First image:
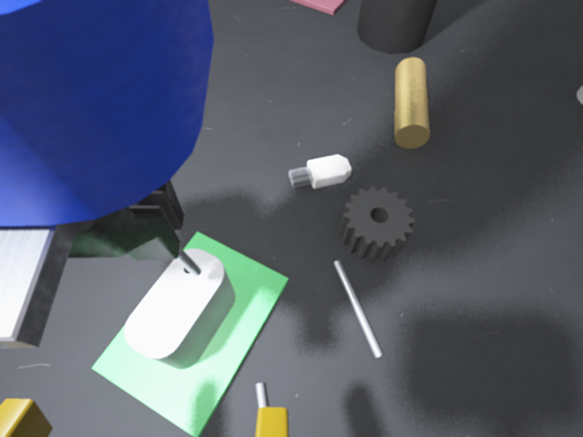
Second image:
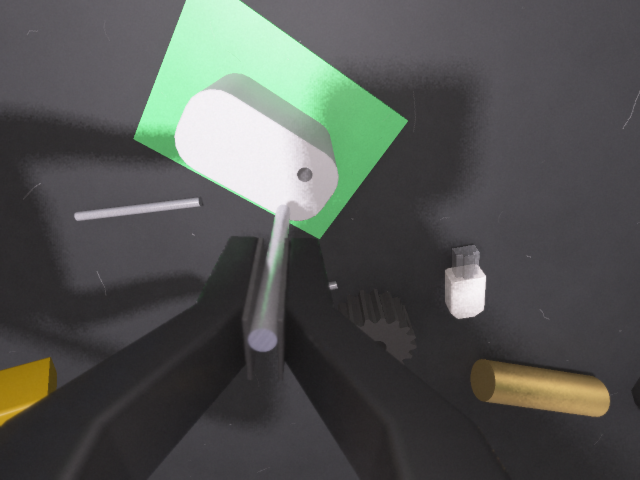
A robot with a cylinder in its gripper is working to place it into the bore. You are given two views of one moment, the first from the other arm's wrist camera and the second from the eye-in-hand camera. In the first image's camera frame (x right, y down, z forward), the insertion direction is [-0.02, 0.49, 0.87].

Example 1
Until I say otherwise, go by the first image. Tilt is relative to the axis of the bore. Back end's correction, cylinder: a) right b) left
a
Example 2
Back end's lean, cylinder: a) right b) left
b
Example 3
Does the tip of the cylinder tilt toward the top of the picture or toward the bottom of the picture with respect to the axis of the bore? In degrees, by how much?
0°
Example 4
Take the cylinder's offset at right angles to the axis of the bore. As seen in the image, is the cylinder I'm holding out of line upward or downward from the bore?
downward
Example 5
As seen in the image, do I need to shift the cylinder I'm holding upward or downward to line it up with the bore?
upward
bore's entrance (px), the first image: (188, 269)
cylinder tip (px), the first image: (197, 271)
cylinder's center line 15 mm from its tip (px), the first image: (183, 258)
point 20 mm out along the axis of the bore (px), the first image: (177, 252)
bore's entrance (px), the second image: (304, 174)
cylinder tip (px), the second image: (283, 211)
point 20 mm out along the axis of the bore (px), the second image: (304, 200)
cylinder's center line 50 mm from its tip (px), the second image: (269, 300)
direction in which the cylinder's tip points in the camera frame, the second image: [-0.02, -0.40, 0.92]
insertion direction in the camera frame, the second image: [-0.02, -0.51, 0.86]
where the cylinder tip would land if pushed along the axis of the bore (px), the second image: (285, 195)
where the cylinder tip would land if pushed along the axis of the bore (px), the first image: (203, 281)
